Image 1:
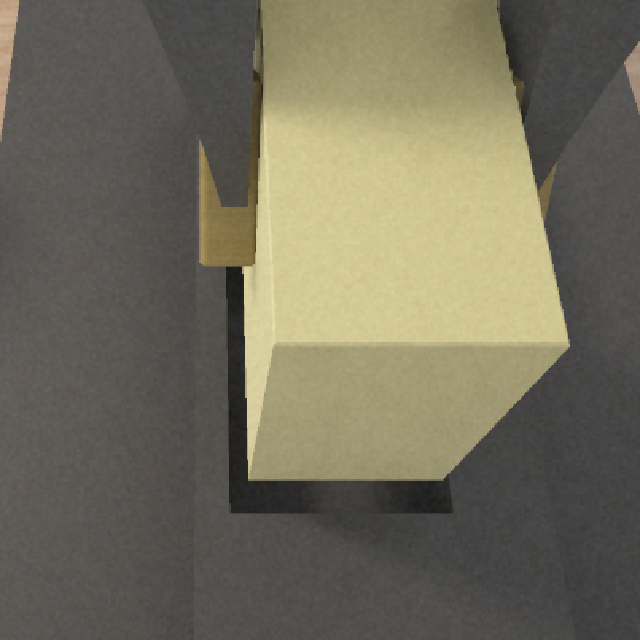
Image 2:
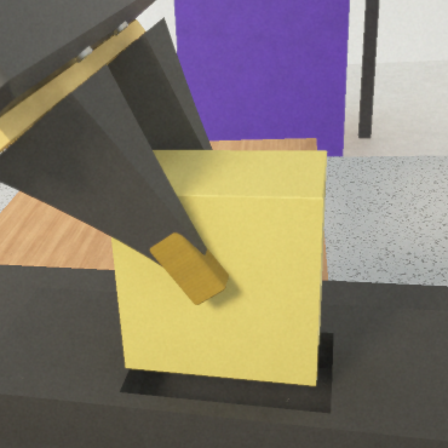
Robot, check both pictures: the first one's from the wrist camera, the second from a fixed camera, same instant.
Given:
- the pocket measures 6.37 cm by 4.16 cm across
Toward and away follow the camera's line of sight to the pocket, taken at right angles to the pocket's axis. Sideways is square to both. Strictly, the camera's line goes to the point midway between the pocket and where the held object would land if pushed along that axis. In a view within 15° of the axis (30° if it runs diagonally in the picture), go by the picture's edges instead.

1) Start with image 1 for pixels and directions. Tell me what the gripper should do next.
It's lined up and straight, so guide it straight in.
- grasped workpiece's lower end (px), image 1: (334, 337)
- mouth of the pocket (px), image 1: (329, 357)
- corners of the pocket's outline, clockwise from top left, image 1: (225, 224), (414, 224), (453, 513), (229, 513)
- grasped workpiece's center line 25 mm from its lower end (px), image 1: (355, 274)
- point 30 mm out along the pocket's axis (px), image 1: (353, 285)
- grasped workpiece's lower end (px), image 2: (225, 343)
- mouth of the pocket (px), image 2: (230, 361)
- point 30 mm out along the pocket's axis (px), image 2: (227, 281)
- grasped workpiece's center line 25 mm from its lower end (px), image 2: (223, 276)
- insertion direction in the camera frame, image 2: [0.10, 0.89, 0.45]
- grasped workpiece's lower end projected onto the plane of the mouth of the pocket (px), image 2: (226, 361)
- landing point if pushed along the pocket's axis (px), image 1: (329, 351)
